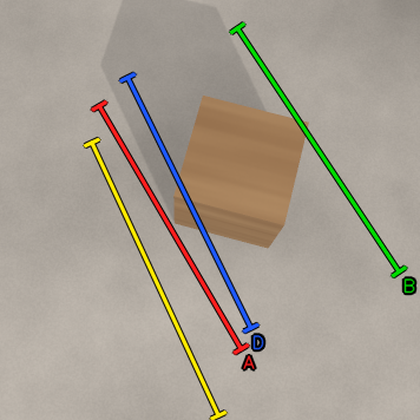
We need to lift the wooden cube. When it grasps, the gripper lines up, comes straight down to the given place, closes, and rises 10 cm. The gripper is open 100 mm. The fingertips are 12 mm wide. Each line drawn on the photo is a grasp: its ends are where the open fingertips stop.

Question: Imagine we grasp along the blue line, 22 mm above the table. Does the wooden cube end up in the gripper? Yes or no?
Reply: No
